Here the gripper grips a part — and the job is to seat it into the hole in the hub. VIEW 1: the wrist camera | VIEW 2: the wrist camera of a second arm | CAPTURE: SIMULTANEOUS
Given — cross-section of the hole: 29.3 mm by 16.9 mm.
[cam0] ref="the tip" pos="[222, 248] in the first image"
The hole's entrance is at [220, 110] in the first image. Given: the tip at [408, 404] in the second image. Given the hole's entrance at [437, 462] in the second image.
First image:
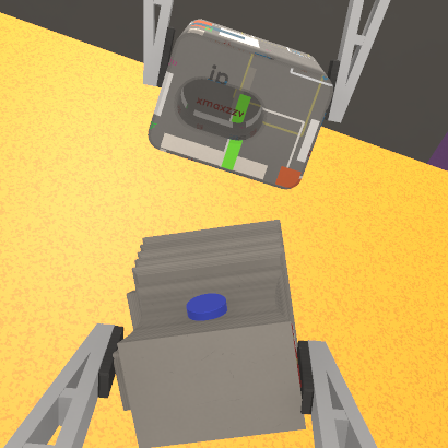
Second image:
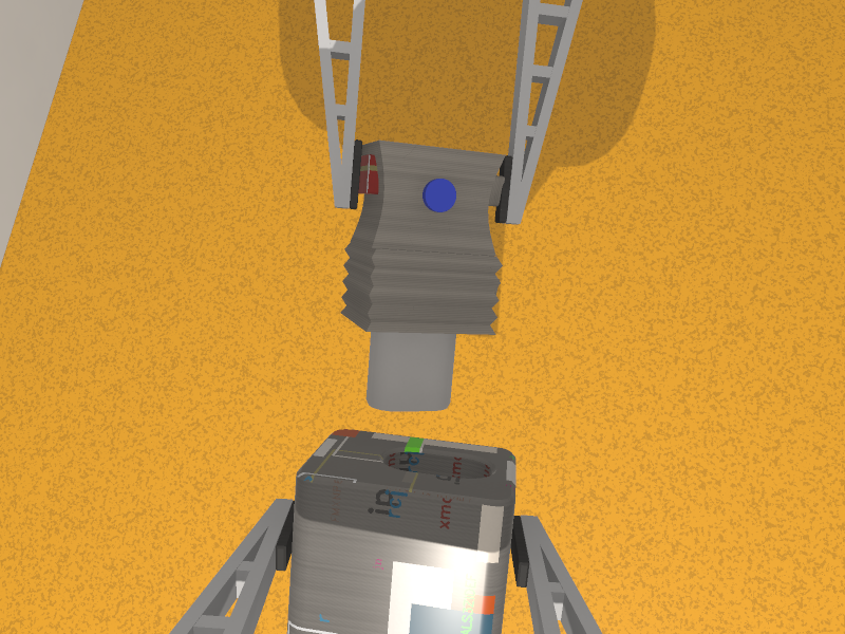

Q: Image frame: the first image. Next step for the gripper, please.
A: Roll the part 26.6° clockwise, as seen from its back end. Shift the part 5 mm to the left and 47 mm toward the viewer. Then slide it straight in.
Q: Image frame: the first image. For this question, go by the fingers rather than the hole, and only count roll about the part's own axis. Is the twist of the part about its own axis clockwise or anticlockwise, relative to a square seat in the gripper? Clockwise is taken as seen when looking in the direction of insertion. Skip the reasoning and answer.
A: Anticlockwise
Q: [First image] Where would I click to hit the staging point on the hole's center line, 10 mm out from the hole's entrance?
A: [219, 117]
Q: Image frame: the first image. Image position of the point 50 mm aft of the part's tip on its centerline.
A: [217, 318]
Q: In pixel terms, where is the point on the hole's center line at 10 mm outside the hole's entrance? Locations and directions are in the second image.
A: [441, 425]
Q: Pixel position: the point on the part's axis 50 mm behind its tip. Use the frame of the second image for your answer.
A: [420, 253]
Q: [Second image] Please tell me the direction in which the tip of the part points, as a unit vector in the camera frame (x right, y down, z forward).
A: [-0.08, 0.99, 0.14]
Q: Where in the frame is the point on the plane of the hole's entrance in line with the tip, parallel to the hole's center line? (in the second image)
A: [407, 410]
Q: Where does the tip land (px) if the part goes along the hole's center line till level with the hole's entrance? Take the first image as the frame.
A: [222, 245]
